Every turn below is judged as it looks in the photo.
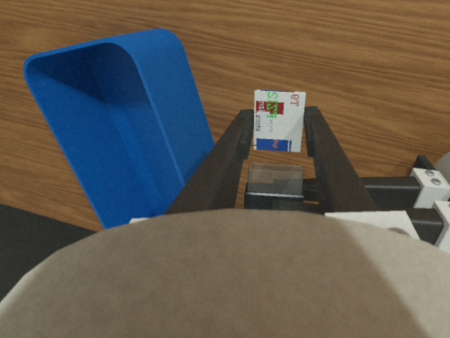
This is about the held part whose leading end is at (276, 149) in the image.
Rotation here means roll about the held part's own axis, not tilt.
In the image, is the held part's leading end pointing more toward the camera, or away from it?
away
